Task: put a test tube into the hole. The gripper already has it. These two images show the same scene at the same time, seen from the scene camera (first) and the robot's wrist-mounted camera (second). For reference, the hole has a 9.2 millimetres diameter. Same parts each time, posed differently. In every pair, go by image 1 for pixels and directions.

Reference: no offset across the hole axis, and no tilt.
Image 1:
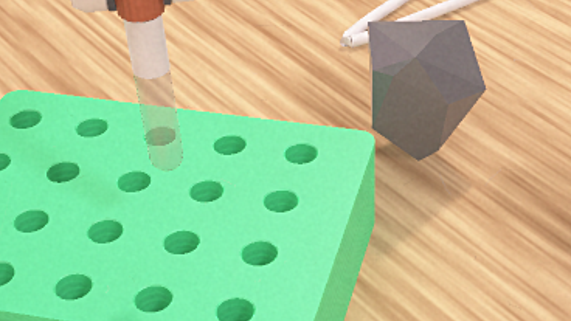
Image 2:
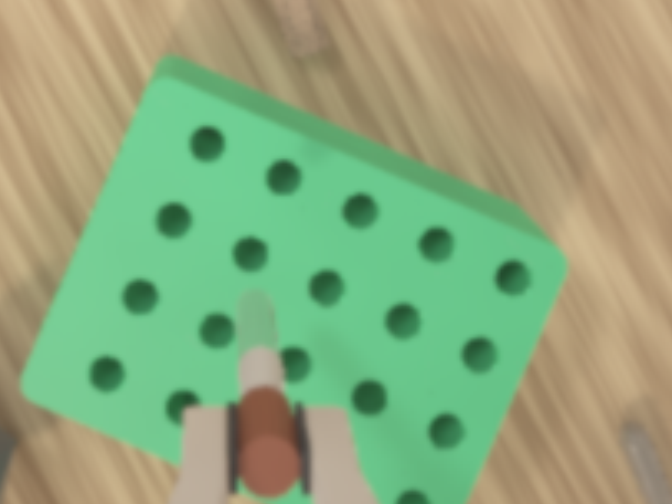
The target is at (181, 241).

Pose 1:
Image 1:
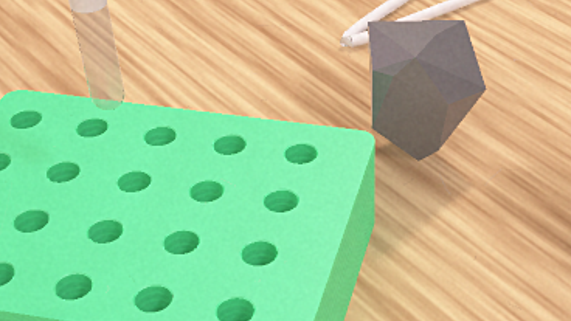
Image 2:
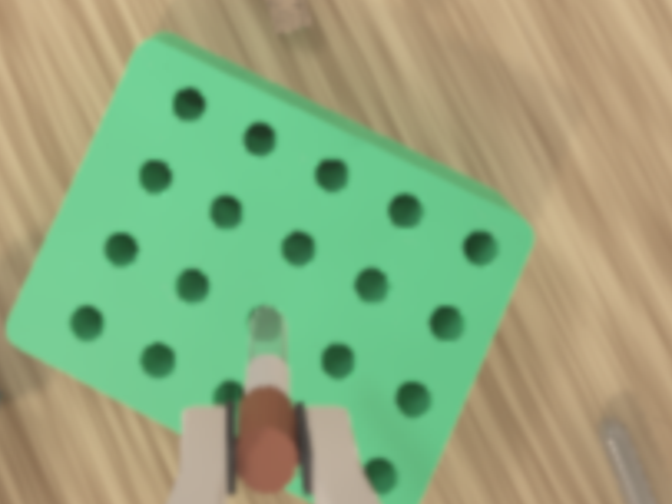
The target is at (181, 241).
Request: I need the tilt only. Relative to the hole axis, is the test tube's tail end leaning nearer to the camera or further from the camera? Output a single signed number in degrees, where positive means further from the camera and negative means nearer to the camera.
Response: 0.0
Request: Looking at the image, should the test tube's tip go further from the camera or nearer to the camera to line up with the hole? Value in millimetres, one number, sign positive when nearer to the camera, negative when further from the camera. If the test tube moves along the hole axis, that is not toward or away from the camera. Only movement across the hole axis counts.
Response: 14
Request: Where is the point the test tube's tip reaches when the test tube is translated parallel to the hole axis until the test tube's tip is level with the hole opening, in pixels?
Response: (132, 214)

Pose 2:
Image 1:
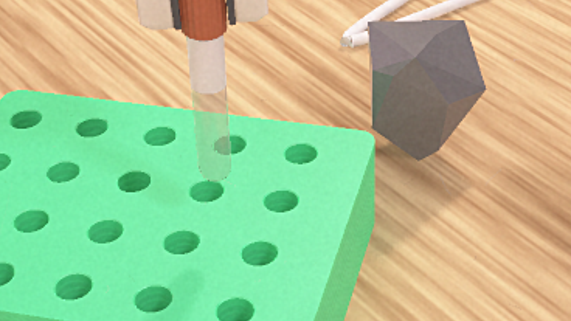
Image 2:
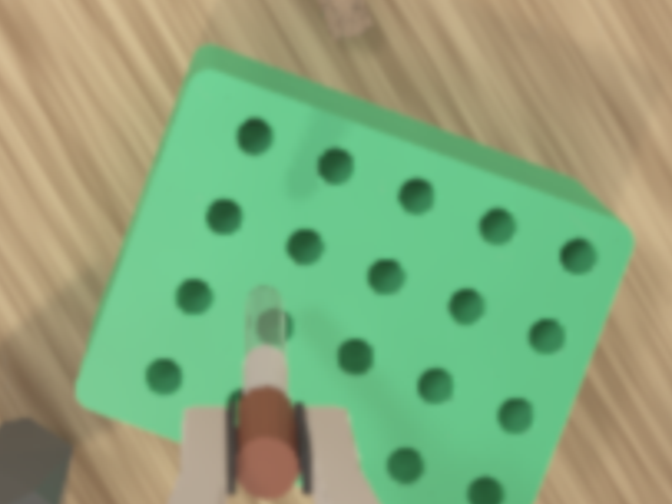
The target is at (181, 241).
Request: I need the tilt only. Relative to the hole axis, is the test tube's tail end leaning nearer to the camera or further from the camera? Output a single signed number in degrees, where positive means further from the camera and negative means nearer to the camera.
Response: -0.8
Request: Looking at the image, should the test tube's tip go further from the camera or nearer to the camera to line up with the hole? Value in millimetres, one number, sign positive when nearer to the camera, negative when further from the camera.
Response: 3
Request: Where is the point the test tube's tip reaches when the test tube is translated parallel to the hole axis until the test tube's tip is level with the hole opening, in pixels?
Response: (222, 227)

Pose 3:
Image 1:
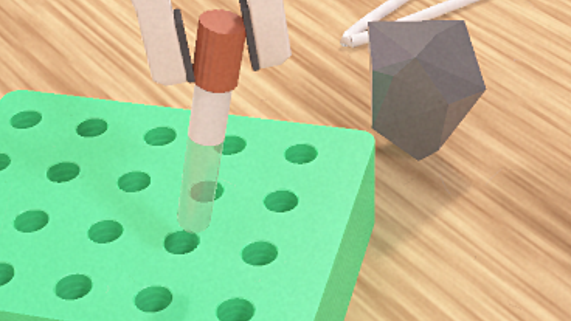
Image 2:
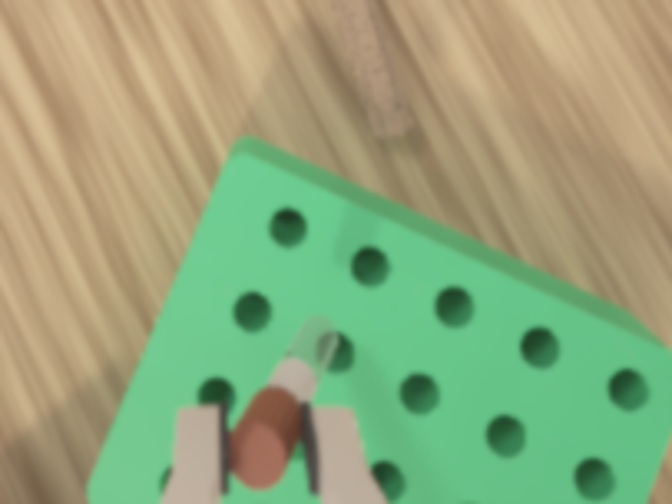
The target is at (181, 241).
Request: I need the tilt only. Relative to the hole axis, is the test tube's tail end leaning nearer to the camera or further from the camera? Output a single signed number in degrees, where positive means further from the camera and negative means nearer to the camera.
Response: 0.0
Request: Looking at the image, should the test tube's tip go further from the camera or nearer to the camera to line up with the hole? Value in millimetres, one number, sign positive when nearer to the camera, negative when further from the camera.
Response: -9
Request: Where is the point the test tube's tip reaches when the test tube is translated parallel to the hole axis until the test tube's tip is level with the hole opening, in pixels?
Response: (197, 263)
